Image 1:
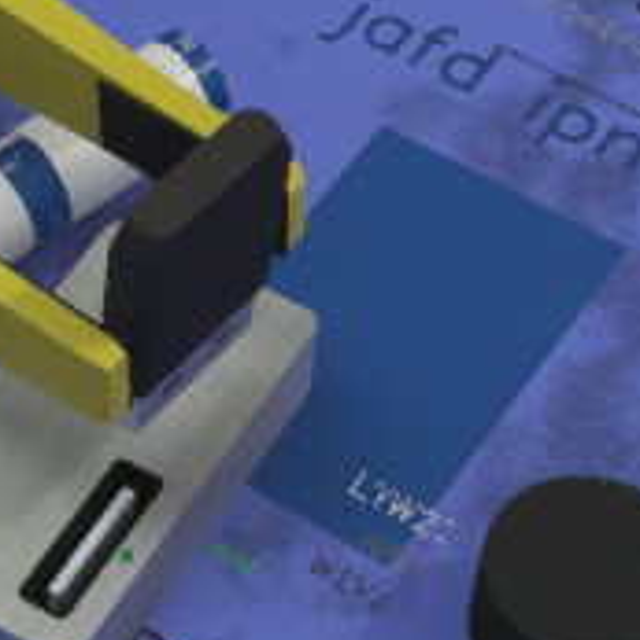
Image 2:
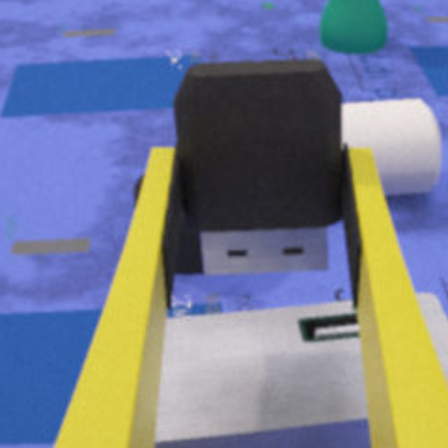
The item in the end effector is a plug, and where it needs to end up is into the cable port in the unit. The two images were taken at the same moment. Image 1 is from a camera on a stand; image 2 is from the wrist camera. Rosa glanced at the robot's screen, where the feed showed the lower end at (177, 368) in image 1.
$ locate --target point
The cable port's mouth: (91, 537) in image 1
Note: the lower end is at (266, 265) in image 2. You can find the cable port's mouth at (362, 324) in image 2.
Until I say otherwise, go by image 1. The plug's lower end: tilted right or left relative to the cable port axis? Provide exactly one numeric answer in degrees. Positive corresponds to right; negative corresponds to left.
-3.9

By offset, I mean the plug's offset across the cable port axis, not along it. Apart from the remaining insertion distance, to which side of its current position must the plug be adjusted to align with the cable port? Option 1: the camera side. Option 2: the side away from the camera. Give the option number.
1

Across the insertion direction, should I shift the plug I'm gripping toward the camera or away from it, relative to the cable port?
I should shift it toward the camera.

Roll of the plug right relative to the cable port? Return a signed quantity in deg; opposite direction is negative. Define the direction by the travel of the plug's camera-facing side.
-8.2

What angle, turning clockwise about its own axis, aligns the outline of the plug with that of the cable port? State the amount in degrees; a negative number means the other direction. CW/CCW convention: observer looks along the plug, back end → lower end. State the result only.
-8.2

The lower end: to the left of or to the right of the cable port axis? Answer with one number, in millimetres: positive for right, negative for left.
12.2

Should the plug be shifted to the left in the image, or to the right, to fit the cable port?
It should be shifted to the left.
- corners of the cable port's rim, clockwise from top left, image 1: (121, 464), (157, 483), (61, 613), (24, 592)
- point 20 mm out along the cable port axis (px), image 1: (89, 462)
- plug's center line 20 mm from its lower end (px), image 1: (189, 284)
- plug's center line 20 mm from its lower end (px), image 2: (261, 180)
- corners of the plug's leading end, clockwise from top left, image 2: (205, 259), (326, 255), (328, 270), (204, 275)
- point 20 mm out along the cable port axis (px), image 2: (366, 250)
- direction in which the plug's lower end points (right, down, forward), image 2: [0.03, 0.89, 0.46]
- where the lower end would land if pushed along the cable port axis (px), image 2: (266, 330)
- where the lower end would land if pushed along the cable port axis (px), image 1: (175, 437)

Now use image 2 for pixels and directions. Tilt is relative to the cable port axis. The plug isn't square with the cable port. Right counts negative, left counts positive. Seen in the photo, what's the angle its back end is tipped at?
2.5°

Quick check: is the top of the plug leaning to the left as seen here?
Yes.
